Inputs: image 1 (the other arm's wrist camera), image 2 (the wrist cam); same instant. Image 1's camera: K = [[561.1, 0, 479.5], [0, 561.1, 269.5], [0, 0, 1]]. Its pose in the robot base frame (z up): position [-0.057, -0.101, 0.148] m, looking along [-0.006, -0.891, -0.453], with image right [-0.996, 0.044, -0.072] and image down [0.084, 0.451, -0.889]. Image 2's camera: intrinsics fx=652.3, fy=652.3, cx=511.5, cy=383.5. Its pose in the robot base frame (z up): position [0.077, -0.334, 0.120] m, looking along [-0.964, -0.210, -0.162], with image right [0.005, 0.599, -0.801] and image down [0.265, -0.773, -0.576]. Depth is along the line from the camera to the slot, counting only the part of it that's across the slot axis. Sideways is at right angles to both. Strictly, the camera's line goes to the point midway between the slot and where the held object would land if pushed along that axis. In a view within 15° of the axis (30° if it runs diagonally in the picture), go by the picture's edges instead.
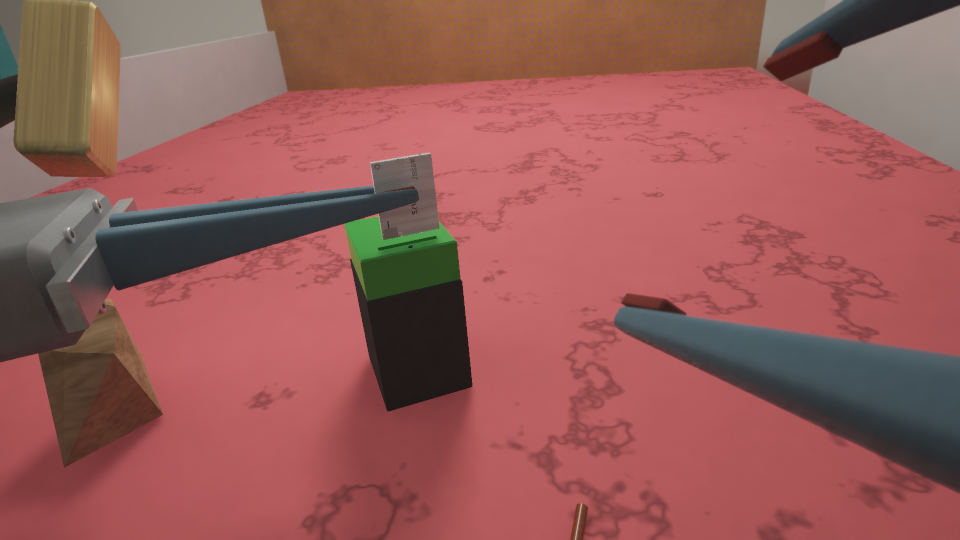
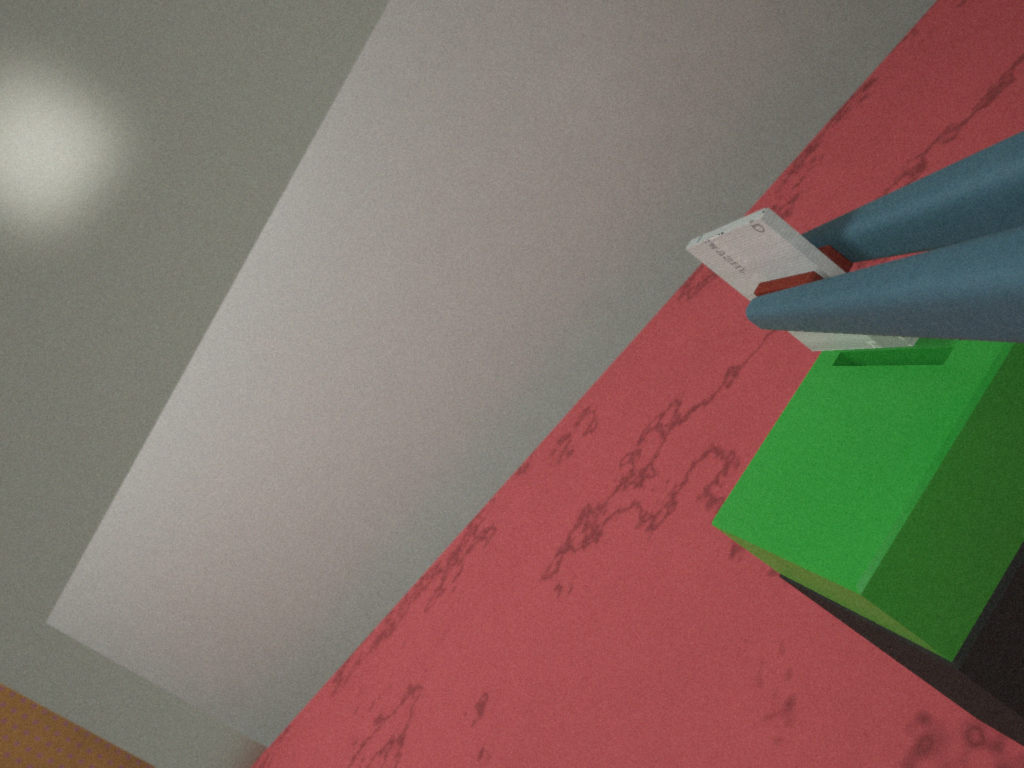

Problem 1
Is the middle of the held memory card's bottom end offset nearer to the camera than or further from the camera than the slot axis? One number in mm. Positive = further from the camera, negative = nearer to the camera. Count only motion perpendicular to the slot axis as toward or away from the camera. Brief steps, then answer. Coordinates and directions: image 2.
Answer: Image 2: leading end at (861, 344), slot at (886, 357)
Image 1: leading end at (411, 233), slot at (407, 243)
Let g be the gap along the axis, d the offset away from image 2's camera, and s the offset downward in image 2
s ≈ 0.9 mm
In image 2 it looks 4.2 mm out along the axis: 0.85 g + 0.52 d = 4.2
In image 1 it looks 1.9 mm across the axis (right is positive): 0.96 d + 0.29 s = 1.9
Solving: g = 3.9 mm, d = 1.7 mm
So: 1.7
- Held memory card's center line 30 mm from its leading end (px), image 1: (401, 162)
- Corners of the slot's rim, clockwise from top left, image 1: (377, 247), (435, 235), (437, 238), (378, 250)
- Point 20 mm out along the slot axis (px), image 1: (401, 197)
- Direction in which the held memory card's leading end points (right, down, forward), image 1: [0.07, 0.89, 0.45]
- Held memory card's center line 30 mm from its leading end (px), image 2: (730, 237)
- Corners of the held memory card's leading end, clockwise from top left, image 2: (819, 342), (921, 335), (914, 347), (813, 351)
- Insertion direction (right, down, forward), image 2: [0.80, 0.58, 0.16]
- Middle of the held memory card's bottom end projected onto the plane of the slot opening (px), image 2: (877, 357)
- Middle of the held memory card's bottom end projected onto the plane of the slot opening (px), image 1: (412, 242)
